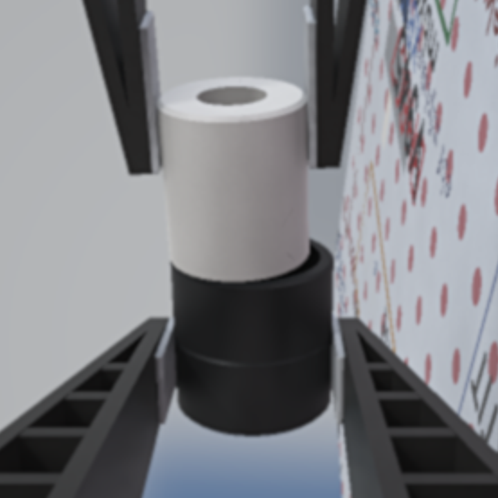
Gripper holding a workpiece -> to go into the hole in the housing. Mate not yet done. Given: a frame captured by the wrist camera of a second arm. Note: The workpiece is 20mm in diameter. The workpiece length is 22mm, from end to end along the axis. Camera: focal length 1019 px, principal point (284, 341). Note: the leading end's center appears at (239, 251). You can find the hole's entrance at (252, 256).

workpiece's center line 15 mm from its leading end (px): (234, 150)
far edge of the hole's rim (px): (251, 233)
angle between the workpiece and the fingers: 0°
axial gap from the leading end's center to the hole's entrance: 1.9 mm
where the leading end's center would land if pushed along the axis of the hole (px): (239, 263)
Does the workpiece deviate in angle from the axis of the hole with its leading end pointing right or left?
right
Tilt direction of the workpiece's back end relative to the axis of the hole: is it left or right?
left
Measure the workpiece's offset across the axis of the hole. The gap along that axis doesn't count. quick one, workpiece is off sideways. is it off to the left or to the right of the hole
to the left
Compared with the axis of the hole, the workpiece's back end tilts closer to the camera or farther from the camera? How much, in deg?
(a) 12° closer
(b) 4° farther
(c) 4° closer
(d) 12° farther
c
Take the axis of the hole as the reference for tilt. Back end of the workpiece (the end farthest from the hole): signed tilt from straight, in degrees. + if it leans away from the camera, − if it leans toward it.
-4°
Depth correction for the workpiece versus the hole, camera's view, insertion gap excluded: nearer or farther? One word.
farther
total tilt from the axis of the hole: 4°
